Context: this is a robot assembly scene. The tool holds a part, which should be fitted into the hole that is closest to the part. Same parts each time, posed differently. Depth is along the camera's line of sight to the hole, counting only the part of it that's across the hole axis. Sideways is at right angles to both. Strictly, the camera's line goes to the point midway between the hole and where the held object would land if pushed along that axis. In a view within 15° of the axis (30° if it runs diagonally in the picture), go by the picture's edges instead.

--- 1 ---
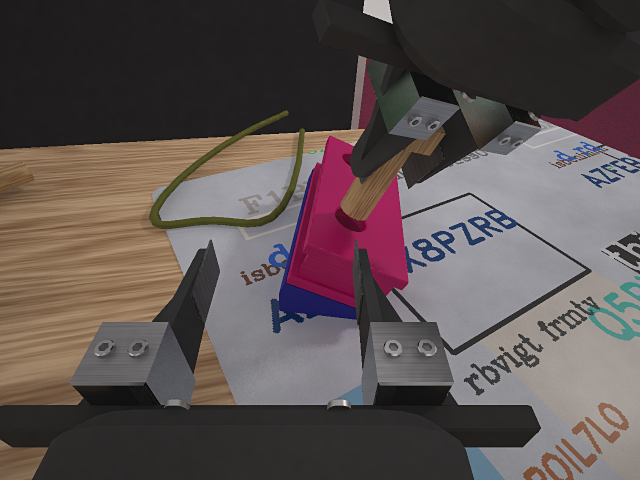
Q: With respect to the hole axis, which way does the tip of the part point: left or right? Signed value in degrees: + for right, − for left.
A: -1
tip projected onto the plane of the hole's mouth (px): x=346, y=221

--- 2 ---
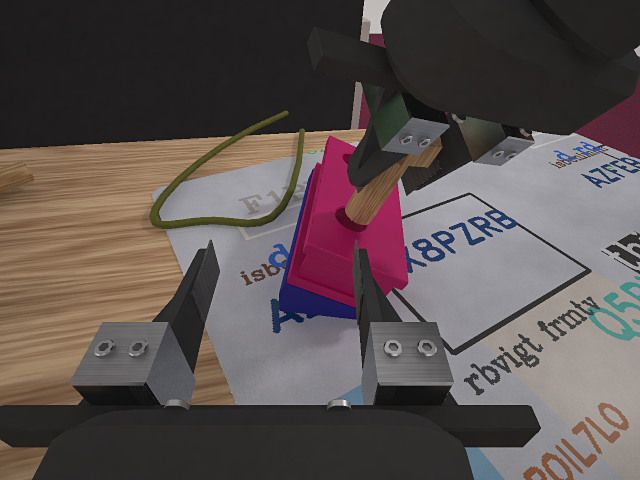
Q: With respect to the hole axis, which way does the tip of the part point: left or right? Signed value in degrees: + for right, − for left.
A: 0
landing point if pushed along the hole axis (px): x=355, y=219

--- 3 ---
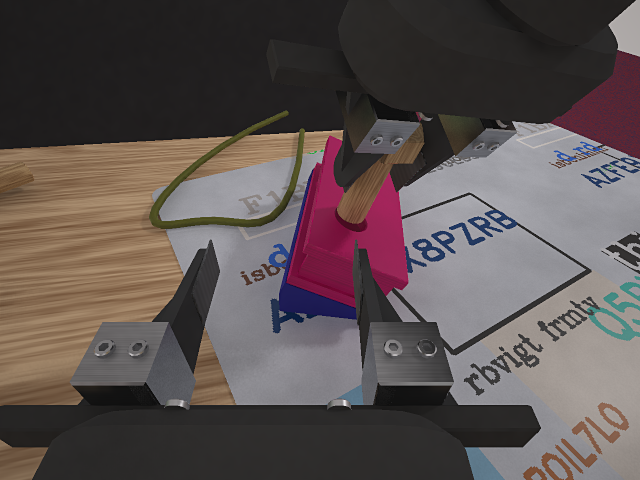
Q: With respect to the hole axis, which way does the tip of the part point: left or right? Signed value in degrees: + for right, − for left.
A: +4
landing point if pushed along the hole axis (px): x=349, y=215

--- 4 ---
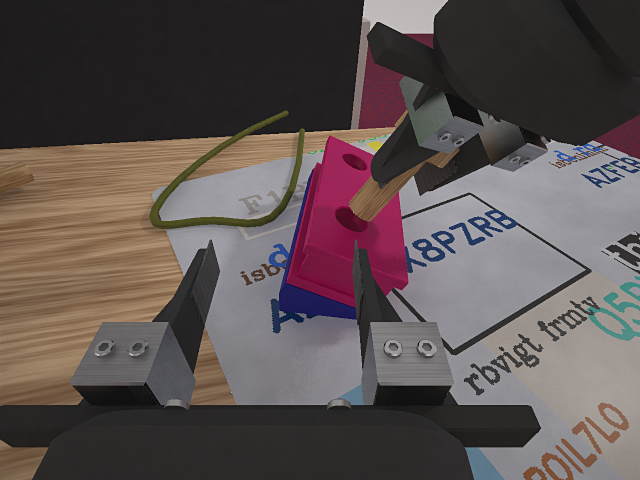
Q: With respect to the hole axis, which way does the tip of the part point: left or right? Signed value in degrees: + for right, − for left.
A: -9
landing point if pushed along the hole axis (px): x=356, y=217

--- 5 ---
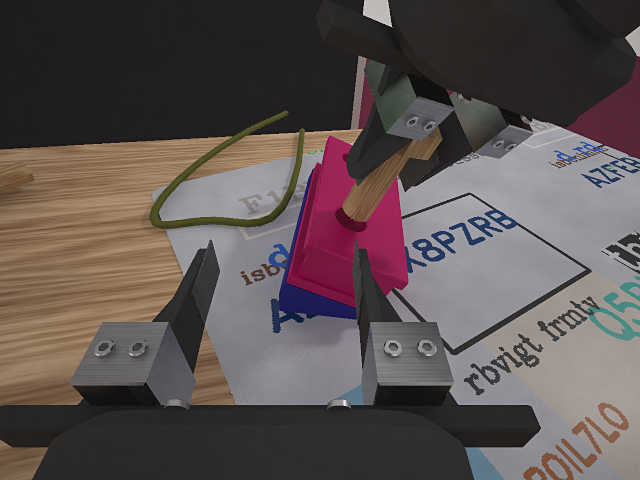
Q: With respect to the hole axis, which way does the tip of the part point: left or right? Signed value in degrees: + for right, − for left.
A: 0
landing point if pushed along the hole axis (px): x=351, y=218

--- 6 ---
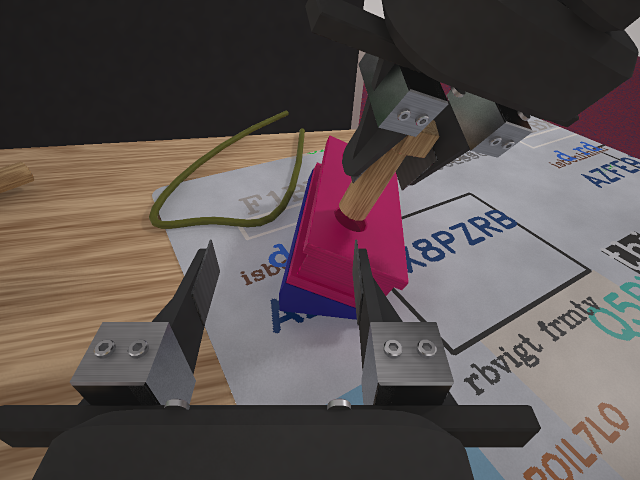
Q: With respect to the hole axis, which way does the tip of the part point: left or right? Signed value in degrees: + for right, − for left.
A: 0
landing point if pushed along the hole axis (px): x=347, y=219
